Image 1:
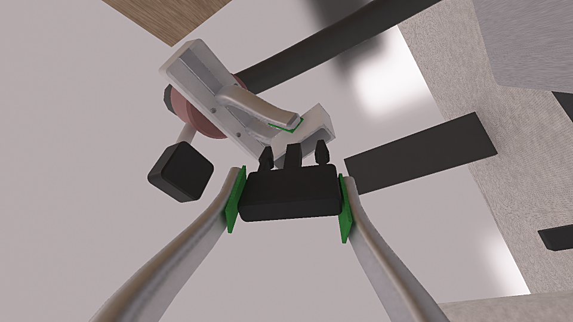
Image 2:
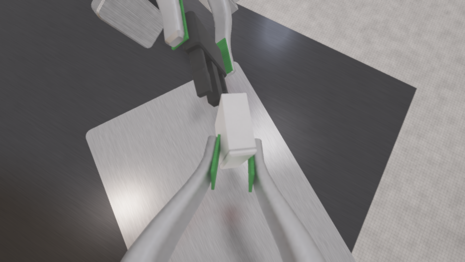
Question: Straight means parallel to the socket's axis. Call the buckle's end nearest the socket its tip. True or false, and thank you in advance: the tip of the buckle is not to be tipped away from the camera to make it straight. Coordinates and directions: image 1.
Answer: True
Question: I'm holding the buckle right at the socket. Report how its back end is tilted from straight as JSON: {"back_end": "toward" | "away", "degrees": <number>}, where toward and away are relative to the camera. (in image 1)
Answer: {"back_end": "toward", "degrees": 4.1}
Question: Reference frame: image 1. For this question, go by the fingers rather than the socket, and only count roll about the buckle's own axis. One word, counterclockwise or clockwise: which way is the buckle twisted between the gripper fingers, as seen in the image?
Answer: counterclockwise
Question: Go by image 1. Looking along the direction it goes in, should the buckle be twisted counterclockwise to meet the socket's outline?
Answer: Yes.
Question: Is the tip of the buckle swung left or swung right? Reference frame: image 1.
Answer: It's swung right.
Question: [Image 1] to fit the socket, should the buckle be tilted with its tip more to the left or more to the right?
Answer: left
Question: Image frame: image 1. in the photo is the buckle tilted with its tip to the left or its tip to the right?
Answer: right
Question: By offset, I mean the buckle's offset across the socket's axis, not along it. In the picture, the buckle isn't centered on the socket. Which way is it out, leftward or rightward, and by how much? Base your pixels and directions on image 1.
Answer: Leftward, 3.3 mm
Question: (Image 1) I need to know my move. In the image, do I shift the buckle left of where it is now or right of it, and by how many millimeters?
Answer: Right of it, 3.3 mm
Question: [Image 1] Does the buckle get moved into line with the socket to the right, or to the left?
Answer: right
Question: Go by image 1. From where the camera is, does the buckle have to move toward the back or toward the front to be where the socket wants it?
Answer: back
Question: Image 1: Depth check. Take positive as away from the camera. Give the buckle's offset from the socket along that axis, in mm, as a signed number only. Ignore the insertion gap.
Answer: -4.6
